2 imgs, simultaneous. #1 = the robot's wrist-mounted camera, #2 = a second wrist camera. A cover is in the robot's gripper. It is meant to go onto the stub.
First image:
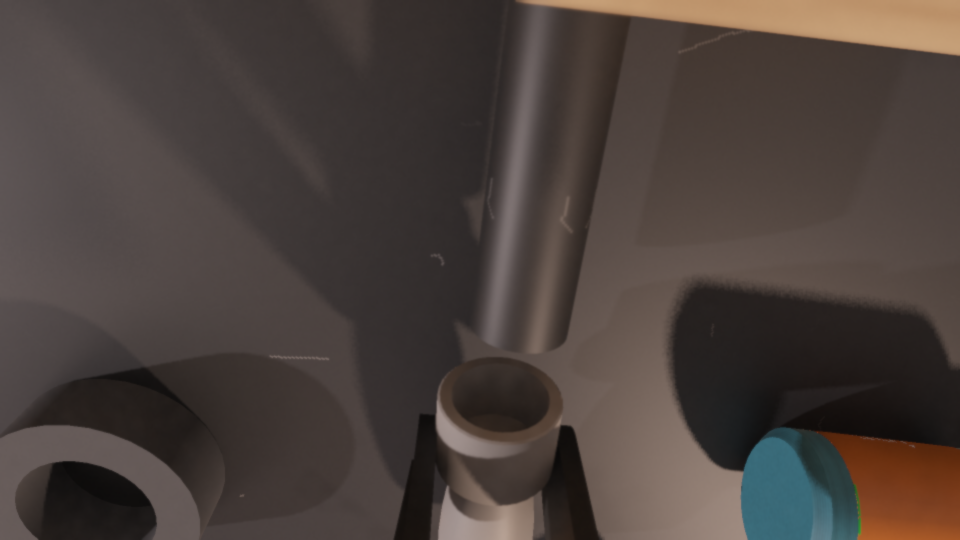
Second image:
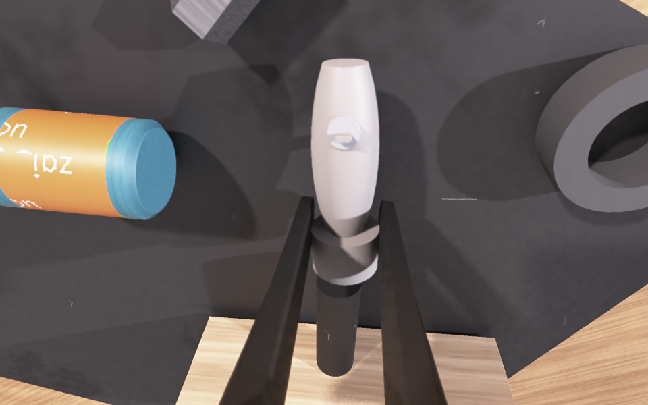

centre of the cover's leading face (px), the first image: (500, 395)
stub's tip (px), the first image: (518, 326)
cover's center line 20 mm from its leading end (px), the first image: (490, 486)
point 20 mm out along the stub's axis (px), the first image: (501, 434)
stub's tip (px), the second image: (339, 280)
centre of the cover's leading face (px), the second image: (344, 263)
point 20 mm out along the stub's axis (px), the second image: (341, 232)
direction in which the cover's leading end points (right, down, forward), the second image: [0.02, 0.85, 0.52]
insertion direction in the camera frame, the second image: [-0.02, 0.79, 0.61]
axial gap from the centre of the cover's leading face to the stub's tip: 10.4 mm
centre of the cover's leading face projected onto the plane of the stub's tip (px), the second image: (343, 287)
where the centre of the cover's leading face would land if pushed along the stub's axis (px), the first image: (509, 335)
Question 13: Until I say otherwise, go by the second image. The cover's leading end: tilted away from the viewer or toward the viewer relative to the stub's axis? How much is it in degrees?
6 deg toward
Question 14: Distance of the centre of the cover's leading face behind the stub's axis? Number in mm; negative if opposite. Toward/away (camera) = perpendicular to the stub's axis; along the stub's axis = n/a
-2.9
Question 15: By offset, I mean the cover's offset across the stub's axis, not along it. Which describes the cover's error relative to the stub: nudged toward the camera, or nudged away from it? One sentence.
It's nudged toward the camera.
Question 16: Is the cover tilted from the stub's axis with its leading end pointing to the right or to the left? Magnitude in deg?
3 deg right
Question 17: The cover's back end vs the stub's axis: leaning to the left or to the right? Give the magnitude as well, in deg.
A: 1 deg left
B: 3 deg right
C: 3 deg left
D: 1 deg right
C
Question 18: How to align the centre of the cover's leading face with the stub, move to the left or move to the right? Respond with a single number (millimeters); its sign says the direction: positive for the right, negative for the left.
-1.4
